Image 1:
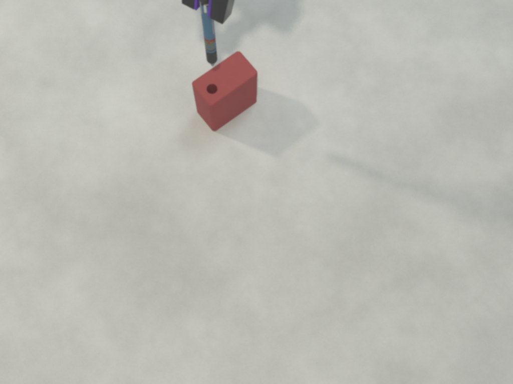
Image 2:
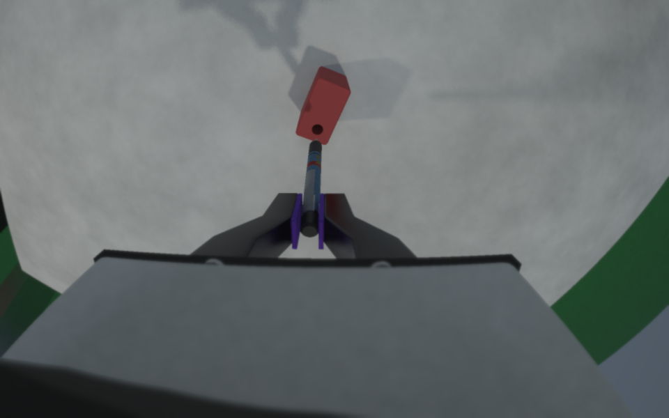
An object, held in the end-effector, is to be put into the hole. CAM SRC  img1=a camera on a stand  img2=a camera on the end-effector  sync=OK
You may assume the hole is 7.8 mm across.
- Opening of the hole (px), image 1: (212,88)
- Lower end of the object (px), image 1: (212,66)
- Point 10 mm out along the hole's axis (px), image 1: (211,82)
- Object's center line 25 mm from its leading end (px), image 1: (210,47)
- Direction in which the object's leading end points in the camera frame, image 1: [-0.01, 0.29, 0.96]
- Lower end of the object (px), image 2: (316,139)
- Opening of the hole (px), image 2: (317,129)
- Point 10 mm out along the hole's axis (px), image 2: (317,135)
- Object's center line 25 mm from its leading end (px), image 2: (314,157)
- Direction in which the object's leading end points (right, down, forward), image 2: [-0.01, -0.58, 0.81]
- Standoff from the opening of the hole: 27.0 mm
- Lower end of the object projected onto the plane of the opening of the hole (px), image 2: (317,124)
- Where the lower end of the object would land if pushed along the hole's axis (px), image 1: (214,84)
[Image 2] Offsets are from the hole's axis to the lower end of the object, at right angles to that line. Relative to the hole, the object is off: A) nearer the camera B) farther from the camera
A
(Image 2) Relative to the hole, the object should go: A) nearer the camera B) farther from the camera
B
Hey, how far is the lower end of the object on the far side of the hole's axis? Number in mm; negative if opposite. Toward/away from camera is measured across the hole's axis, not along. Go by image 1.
3.2
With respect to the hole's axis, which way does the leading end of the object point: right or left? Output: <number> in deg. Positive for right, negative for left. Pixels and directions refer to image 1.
-0.1
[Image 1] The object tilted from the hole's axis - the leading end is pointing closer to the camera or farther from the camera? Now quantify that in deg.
0.1 deg farther
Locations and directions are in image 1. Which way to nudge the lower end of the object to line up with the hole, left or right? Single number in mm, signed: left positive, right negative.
2.3
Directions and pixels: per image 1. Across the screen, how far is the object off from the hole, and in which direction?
2.3 mm to the right
